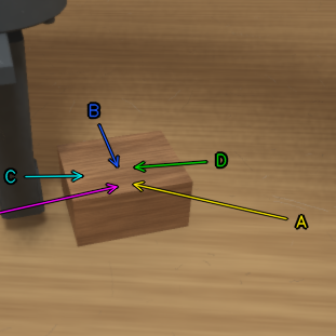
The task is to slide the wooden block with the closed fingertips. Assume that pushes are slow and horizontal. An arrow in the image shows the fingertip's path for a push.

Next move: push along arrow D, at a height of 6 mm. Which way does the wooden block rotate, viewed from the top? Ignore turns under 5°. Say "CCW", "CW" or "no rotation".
CCW
